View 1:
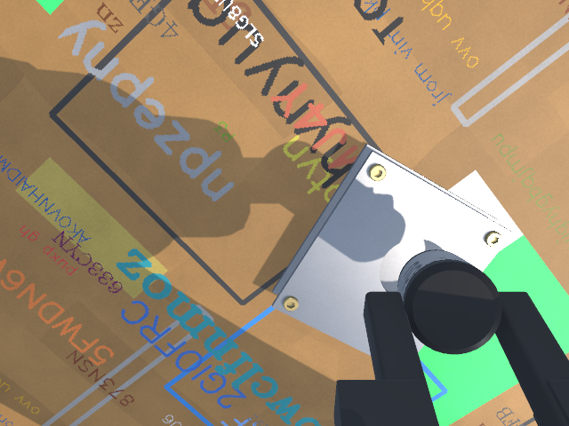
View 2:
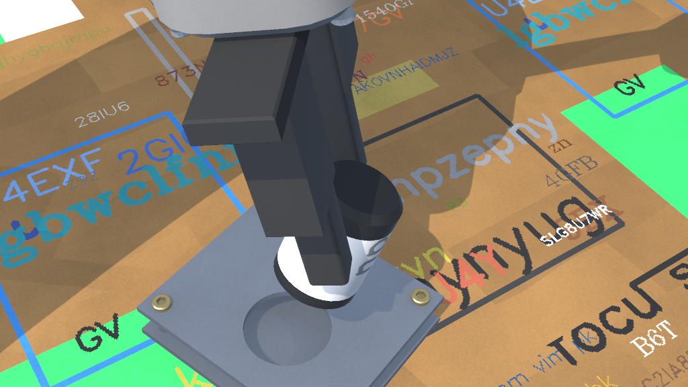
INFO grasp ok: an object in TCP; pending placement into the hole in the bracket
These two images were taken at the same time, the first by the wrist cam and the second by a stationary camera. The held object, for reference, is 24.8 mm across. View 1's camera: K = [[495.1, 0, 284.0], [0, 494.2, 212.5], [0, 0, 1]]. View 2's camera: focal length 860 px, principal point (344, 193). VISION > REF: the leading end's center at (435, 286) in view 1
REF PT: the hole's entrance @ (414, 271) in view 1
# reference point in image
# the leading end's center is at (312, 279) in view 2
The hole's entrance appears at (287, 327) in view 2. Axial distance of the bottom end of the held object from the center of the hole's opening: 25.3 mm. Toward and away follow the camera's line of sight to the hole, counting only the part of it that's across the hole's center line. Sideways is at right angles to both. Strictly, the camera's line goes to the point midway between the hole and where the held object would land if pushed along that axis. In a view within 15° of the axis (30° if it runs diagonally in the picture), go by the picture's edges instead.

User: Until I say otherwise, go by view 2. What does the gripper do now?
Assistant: Tilt the object's tail end 20° to the left and 7° toward the viewer, pivoting on its leading end. Shift the object 7.3 mm to the left and 1.1 mm away from the viewer. Then guide it straight in.
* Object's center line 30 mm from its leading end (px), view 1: (449, 304)
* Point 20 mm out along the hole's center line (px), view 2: (286, 287)
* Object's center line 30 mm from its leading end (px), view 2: (353, 204)
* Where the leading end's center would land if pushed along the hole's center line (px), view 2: (311, 330)
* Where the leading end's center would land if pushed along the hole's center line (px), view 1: (416, 253)

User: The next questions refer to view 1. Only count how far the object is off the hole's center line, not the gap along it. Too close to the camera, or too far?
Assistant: Too close.

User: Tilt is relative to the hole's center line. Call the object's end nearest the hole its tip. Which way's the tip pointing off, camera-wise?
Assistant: Away from the camera.

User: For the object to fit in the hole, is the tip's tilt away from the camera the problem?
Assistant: Yes
